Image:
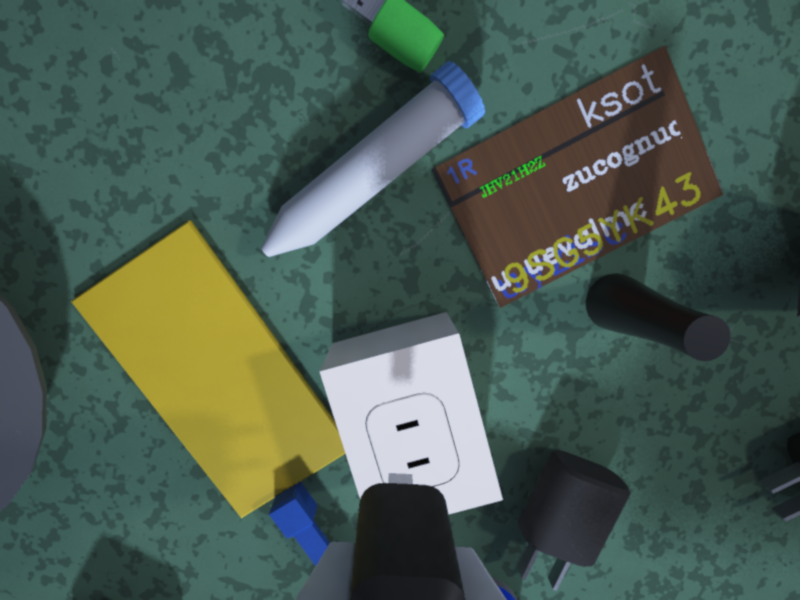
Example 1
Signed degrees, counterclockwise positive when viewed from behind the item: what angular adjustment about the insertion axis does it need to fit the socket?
+19.1
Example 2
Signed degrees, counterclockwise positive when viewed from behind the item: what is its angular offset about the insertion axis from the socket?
-19.1
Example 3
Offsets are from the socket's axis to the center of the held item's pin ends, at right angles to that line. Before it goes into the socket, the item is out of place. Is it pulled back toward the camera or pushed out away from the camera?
Pushed out
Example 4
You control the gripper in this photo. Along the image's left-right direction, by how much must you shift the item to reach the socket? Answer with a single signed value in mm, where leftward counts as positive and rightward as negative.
-5 mm
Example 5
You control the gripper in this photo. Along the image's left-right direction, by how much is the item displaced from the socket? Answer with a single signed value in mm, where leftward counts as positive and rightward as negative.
+5 mm
